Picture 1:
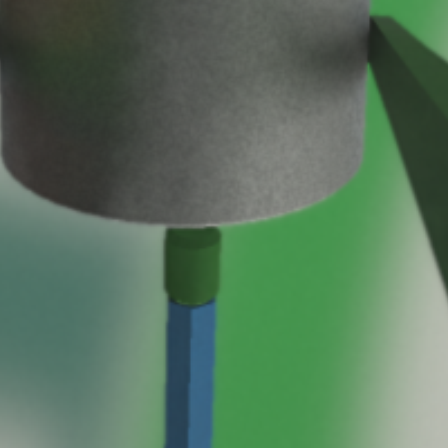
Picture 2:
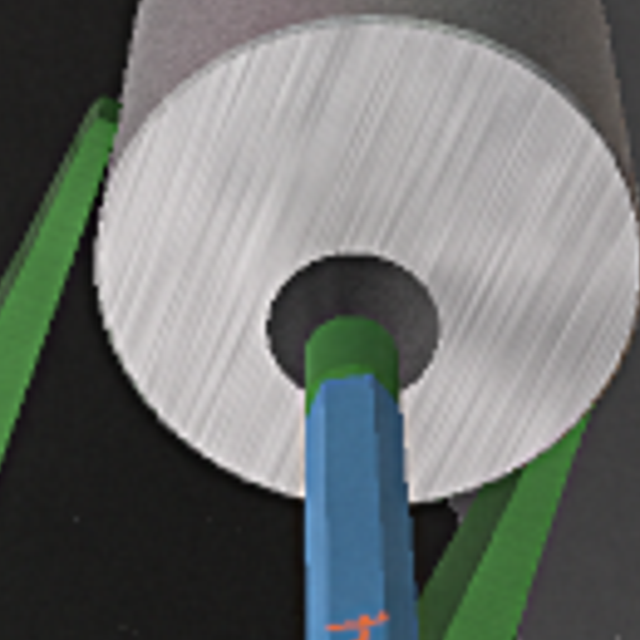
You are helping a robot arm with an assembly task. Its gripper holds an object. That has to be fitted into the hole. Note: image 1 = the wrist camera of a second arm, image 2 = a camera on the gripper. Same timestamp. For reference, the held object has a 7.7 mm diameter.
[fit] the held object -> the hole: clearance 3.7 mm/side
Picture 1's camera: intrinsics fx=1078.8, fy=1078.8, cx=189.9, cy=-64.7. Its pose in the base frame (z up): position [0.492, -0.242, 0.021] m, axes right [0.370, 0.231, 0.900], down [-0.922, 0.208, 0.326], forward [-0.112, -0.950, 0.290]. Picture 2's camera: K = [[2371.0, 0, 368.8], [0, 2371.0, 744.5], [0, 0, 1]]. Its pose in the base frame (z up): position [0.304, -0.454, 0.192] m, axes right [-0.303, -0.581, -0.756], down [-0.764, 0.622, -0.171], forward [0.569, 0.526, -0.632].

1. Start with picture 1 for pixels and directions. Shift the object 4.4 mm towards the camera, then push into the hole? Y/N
No. Swing the object's tail end 2.2° towards the camera, pivoting on its leading end. Then make that move, and slide it straight in.
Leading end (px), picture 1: [193, 227]
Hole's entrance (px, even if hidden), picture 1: [179, 159]
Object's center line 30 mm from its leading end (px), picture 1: [188, 419]
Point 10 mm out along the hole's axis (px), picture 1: [178, 231]
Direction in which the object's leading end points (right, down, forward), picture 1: [0.02, -0.97, -0.25]
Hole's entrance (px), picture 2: [353, 330]
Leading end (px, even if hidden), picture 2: [350, 352]
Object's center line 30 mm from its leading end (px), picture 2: [359, 557]
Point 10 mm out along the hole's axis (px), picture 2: [352, 391]
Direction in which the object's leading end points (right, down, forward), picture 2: [-0.03, -0.62, 0.78]
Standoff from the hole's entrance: 11.7 mm
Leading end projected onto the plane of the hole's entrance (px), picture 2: [351, 281]
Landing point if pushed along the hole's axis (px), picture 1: [194, 145]
